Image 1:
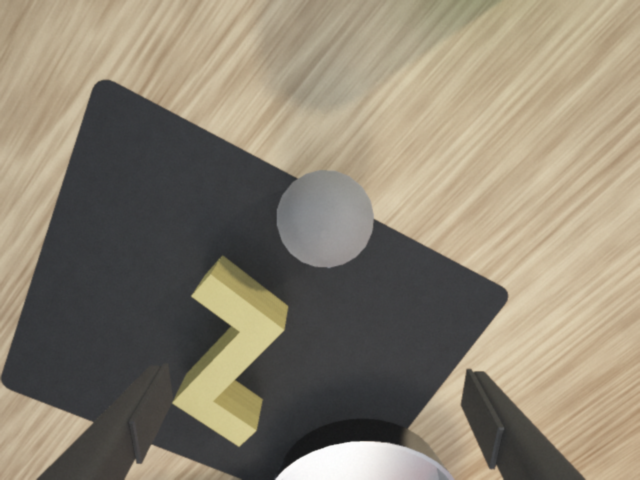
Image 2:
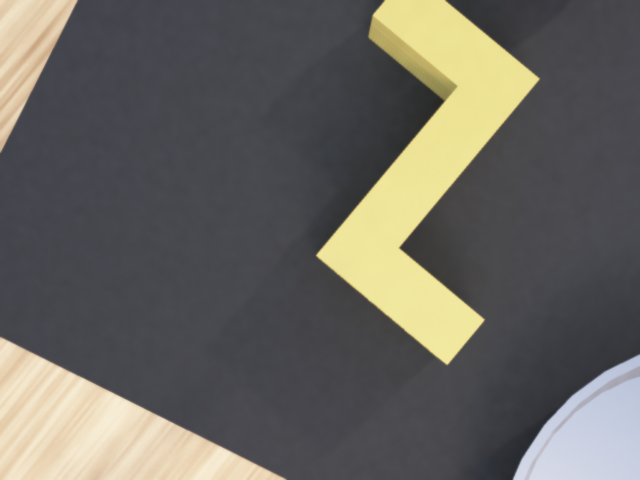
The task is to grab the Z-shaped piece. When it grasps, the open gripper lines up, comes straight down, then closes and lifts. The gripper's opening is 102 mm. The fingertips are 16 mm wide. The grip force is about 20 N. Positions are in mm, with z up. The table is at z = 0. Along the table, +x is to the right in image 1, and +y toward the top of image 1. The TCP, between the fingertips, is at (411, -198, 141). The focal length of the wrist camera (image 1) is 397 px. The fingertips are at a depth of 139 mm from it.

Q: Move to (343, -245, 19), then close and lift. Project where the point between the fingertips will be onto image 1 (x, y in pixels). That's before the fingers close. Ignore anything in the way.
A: (218, 318)

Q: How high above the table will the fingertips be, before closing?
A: 19 mm

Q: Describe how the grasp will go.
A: It's held firmly, and lifts cleanly.

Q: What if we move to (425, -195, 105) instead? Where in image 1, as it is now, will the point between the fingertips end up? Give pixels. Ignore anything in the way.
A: (350, 321)

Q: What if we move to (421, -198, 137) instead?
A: (346, 376)

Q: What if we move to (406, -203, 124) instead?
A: (304, 366)

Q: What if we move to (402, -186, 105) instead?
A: (296, 303)

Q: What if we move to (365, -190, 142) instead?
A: (184, 364)
